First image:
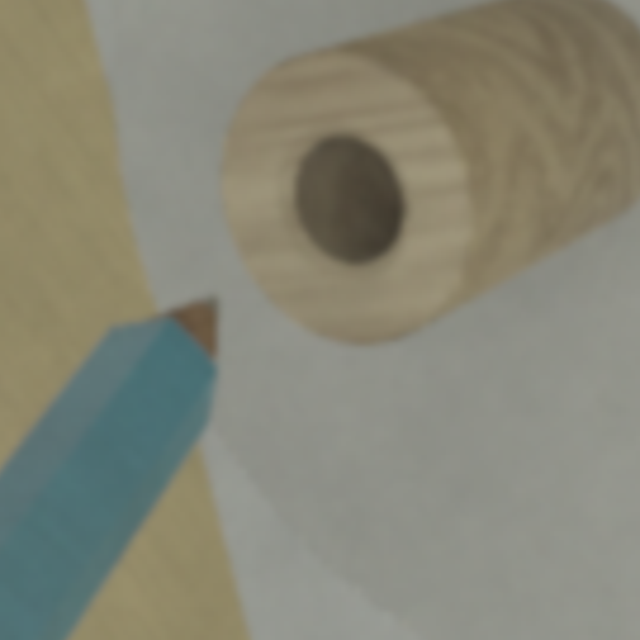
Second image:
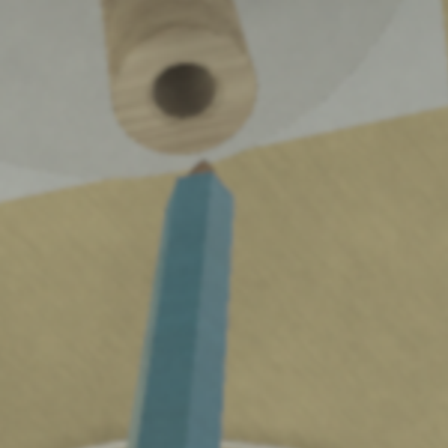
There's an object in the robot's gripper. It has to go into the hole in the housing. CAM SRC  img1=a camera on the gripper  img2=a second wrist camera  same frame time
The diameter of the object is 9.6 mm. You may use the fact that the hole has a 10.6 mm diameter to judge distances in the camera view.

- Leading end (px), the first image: (213, 301)
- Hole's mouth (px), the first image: (343, 203)
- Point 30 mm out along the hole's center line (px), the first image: (182, 271)
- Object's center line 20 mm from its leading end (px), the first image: (135, 410)
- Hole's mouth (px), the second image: (185, 94)
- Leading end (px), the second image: (204, 161)
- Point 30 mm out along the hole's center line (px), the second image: (206, 200)
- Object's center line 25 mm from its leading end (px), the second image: (196, 237)
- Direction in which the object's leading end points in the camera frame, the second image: [0.00, -0.27, 0.96]
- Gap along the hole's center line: 24.8 mm
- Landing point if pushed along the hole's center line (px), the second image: (186, 76)
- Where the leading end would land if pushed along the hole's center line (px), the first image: (343, 242)

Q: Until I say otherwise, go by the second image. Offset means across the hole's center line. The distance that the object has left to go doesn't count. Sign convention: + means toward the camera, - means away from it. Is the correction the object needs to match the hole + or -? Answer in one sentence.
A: The correction is -.

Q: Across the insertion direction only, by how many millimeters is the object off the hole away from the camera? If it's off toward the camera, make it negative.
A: -3.1 mm

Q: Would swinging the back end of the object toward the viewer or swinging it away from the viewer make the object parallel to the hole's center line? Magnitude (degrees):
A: 12 degrees away

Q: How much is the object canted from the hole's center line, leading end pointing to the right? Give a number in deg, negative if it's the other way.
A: 7

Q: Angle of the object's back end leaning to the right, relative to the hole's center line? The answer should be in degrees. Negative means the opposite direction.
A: -7
